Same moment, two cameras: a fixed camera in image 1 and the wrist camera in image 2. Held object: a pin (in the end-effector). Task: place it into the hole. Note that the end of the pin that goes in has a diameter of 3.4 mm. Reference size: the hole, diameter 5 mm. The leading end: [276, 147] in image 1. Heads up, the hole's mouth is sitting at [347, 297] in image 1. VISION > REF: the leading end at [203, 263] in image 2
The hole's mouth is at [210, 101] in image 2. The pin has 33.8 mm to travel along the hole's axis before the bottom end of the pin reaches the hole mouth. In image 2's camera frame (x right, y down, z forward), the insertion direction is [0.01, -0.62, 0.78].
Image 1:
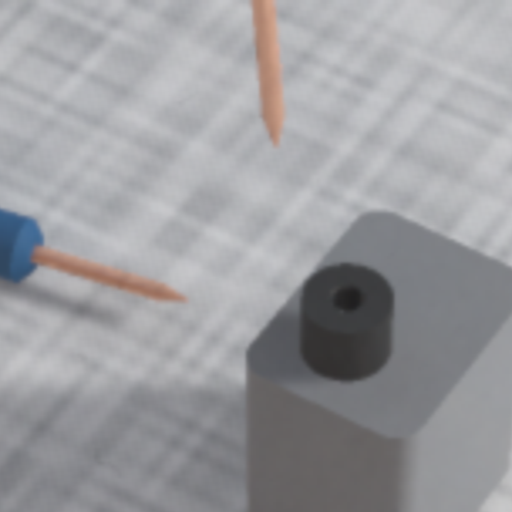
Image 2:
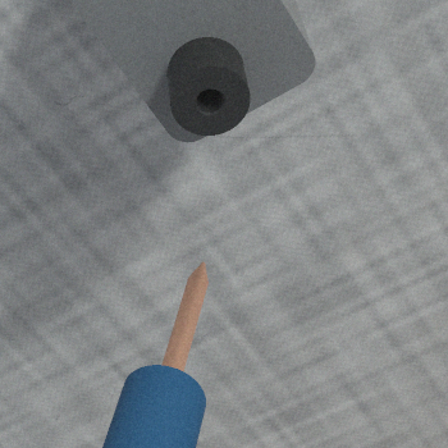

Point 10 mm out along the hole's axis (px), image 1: [348, 253]
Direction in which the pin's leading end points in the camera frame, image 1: [0.07, 0.72, 0.69]
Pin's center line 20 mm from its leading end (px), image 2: [180, 341]
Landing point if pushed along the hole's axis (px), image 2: [189, 151]
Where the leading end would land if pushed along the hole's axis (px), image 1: [275, 304]
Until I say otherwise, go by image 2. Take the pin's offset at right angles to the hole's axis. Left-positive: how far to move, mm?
-5.0 mm
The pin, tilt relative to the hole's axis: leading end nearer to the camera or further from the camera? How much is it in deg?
4° further
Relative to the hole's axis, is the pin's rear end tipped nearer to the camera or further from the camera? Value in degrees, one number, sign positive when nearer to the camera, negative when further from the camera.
4
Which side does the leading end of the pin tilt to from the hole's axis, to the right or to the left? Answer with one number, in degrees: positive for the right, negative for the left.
14
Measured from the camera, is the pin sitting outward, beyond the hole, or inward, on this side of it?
Outward
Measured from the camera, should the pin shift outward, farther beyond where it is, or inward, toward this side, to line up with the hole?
Inward
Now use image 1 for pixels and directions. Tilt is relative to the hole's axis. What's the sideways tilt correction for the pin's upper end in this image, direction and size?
Right, 5°
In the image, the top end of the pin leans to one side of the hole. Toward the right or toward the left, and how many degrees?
Toward the left, 5°
